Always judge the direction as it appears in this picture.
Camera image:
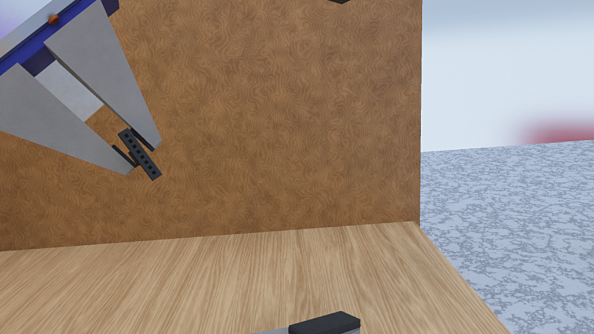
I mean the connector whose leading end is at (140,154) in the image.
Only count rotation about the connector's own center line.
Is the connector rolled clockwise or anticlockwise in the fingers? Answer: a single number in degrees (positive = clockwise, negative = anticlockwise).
11
